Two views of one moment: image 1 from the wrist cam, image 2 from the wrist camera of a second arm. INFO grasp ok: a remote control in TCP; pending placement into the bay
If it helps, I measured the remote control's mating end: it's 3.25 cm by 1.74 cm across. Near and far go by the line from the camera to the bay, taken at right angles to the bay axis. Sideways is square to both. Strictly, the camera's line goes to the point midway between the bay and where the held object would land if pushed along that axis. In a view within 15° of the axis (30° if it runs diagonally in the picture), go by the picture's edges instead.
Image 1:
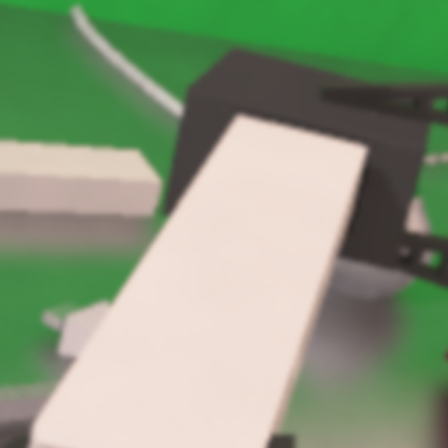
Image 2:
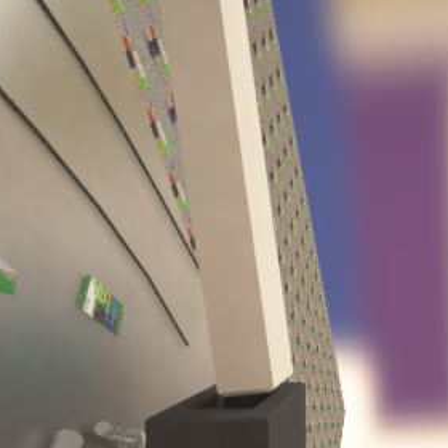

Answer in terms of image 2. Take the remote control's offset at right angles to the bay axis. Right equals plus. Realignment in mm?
-7 mm
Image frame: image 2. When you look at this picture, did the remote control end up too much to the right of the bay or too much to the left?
right
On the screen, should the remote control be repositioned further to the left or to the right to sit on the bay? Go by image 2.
It should be repositioned further to the left.
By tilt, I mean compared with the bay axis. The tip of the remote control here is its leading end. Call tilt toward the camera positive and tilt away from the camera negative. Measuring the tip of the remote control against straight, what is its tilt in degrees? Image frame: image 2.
+2°
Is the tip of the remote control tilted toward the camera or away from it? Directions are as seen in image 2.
toward
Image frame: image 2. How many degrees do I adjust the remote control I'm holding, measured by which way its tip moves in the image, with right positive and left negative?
-6°
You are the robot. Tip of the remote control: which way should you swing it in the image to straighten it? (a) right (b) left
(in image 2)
b
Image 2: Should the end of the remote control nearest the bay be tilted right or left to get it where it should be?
left
